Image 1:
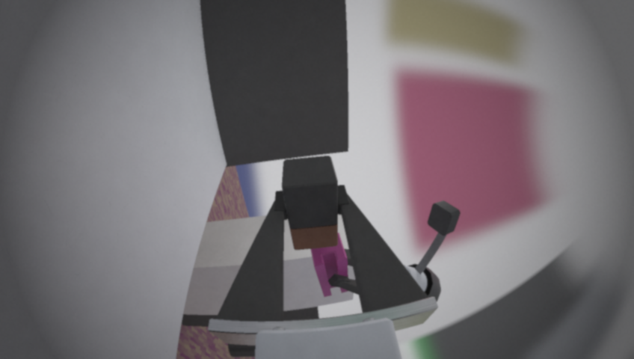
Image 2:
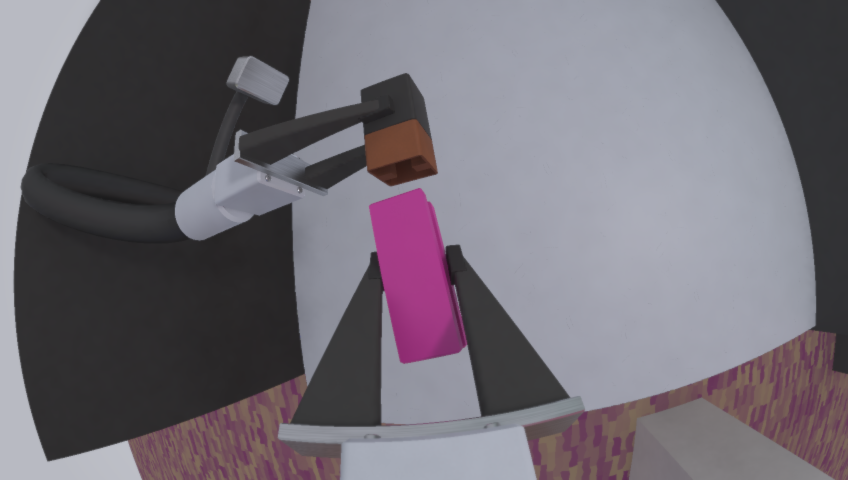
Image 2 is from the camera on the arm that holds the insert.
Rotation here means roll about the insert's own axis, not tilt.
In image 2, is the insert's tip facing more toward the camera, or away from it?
Away

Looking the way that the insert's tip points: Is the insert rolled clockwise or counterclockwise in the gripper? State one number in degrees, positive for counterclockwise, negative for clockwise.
14.9
